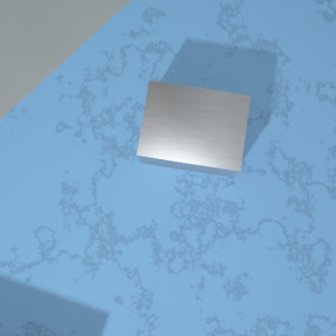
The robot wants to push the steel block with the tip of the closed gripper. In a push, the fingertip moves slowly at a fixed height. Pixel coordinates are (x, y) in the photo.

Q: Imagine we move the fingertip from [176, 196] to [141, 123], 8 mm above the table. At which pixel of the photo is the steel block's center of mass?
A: [192, 131]

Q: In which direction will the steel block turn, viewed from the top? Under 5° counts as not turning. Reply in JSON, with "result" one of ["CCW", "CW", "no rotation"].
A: {"result": "CW"}
